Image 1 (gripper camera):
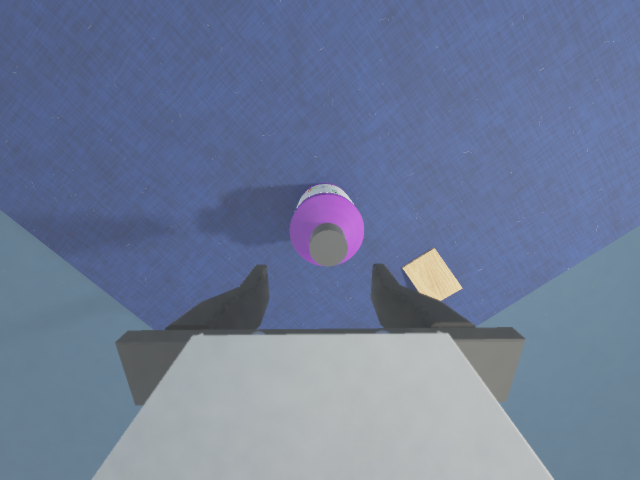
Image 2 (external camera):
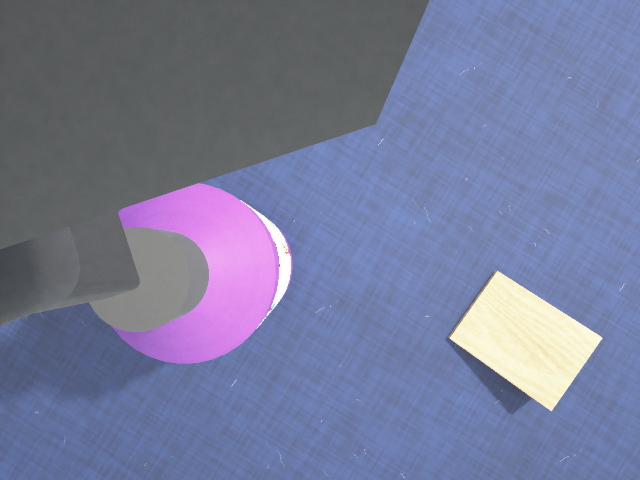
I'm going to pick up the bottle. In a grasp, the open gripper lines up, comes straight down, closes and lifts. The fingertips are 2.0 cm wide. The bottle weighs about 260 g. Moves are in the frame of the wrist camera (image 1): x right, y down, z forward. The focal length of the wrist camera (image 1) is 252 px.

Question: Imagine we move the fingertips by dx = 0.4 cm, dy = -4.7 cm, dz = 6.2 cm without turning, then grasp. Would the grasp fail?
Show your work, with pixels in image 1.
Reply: Open fingertips: (291, 204) and (359, 204)
Their height above the table: 12.4 cm
Way in: clear.
Between the pads: nothing. They close 0.6 cm to the side of it.
Answer: Yes.

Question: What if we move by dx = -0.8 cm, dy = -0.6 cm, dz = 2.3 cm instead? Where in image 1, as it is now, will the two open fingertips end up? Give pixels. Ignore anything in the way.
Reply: (263, 266) and (350, 266)

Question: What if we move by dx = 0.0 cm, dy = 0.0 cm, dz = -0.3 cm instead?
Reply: (267, 284) and (372, 283)

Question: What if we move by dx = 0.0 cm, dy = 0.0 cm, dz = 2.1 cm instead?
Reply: (275, 276) and (364, 276)

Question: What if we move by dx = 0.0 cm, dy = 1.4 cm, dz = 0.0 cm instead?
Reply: (268, 312) and (371, 311)
